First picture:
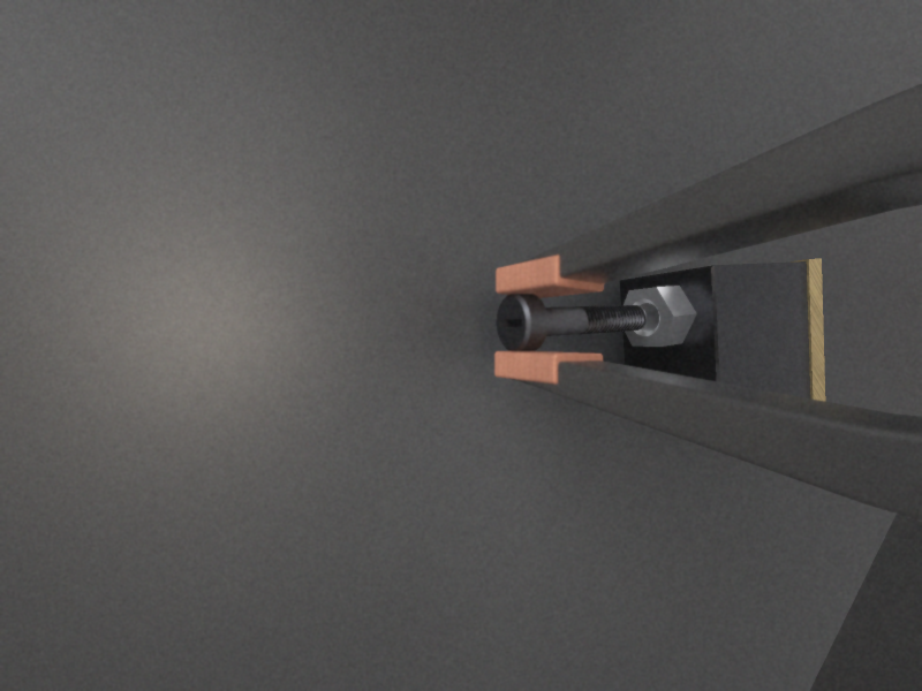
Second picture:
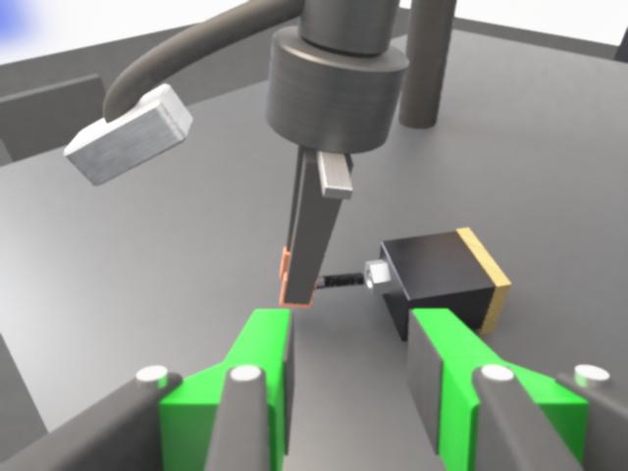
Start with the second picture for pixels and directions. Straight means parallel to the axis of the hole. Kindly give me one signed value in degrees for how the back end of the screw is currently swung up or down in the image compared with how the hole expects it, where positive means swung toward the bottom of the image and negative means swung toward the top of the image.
-3°

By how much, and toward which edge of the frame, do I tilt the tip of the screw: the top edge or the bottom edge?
3° toward the top edge

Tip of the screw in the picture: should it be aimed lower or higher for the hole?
higher
